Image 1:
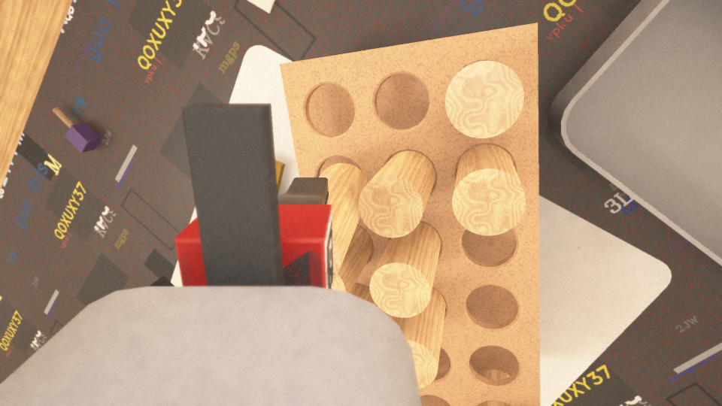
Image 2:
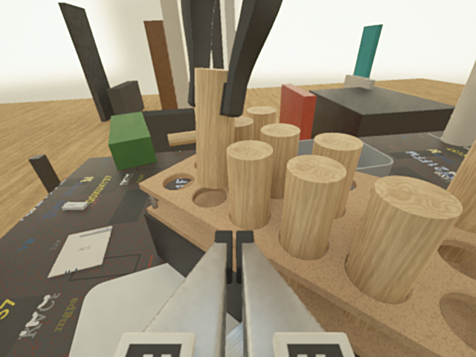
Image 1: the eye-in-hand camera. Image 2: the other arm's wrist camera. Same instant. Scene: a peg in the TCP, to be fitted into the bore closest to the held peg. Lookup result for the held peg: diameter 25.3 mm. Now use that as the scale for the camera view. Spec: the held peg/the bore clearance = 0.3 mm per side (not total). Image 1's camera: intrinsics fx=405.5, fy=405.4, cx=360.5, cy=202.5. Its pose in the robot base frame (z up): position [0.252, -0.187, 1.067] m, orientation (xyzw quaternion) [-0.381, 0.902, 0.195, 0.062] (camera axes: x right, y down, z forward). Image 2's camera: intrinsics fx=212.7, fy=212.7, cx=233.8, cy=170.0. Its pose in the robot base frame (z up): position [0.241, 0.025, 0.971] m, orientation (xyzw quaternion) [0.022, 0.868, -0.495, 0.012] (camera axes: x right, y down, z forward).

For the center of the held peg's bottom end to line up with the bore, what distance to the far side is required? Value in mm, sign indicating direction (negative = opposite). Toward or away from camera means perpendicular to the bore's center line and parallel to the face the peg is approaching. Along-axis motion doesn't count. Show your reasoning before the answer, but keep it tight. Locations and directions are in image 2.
Image 2: leading end at x=214, y=179, bore at x=209, y=195
Image 1: leading end at x=343, y=188, bore at x=339, y=181
Let g be the gap along the axis, d the offset away from image 2's camera, and s the offset to the right in image 2
s ≈ 4.6 mm
In image 2 it looks 11.0 mm out along the axis: 0.8 g + 0.6 d - 0.01 s = 11.0
In image 1 it looks 0.5 mm out along the axis: 0.4 g - 0.89 d - 0.2 s = 0.5
Solving: g = 11.2 mm, d = 3.4 mm
So: -3.4
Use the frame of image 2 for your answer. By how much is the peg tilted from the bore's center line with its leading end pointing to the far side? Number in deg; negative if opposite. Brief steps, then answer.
If it were straight, the peg would be seen about 57° from end-on
It's seen about 61° from end-on
Its back end leans 61 - 57 = 4° to the far side, so its leading end points to the near side
So: -4
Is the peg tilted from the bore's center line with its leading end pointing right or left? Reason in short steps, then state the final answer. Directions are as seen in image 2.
Leading end at x=214, y=179
50 mm back along its center line: x=215, y=111
If it were straight, that would be at x=207, y=112
The difference has a component of 8.9 px right
At about 1.6 px/mm, that's 8.9 / 1.6 = 5.6 mm
Its back end leans asin(5.6 / 50) = 6° that way, so its leading end points left
So: left
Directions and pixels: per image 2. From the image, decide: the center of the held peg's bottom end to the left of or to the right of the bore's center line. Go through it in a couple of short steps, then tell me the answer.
Leading end at x=214, y=179, bore at x=209, y=195
Gap along the axis ≈ 11.2 mm
Pushed straight in, it lands at x=215, y=192
Its miss has a component of 6.1 px right
Scale that way ≈ 1.33 px/mm
Offset = 6.1 / 1.33 = 4.6 mm
So: right
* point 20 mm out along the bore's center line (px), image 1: x=326, y=192
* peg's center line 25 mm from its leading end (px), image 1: x=333, y=205
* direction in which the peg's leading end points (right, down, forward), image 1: [0.14, -0.33, 0.93]
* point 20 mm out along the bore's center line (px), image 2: x=207, y=172
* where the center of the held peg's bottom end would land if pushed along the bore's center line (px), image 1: x=350, y=182
